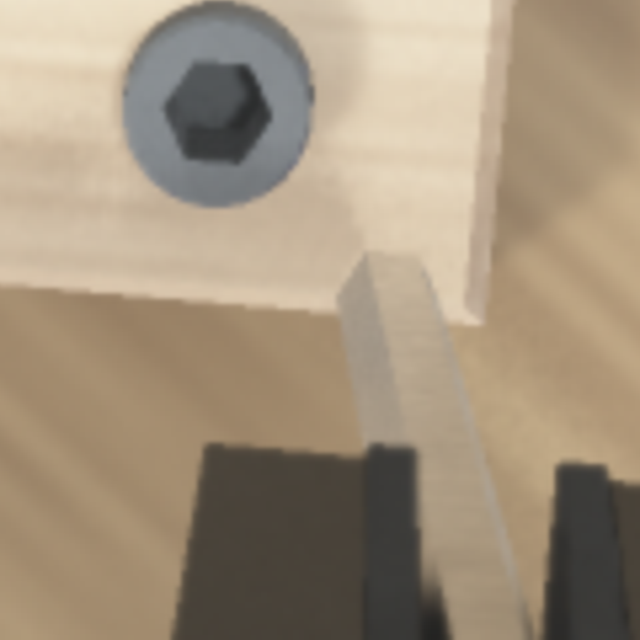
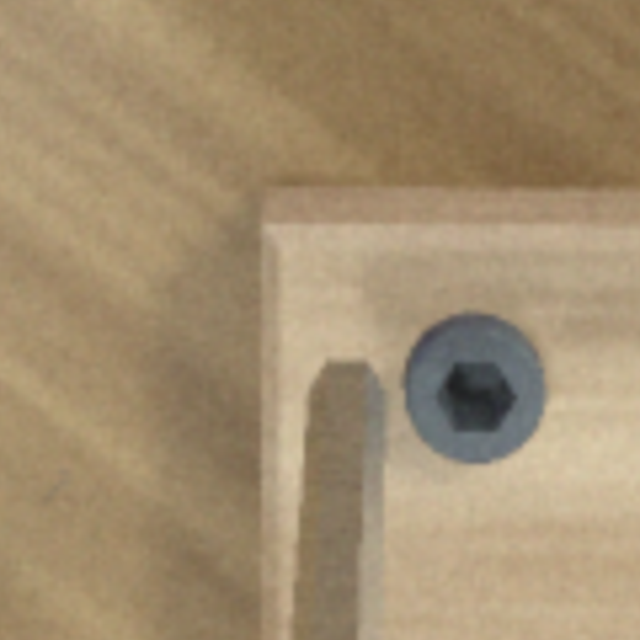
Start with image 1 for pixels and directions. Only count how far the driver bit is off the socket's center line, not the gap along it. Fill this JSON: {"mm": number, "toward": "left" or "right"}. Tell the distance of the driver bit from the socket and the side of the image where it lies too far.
{"mm": 9.2, "toward": "right"}
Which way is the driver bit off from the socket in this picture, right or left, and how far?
Right, 9.2 mm
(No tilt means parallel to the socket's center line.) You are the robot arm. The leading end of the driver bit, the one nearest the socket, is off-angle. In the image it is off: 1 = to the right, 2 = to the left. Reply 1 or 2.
2
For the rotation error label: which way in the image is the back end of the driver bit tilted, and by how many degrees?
Right, 2°
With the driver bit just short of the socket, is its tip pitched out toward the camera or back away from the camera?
Back away from the camera
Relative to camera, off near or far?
Far
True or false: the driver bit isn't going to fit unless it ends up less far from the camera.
True
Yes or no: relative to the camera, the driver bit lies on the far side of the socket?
Yes
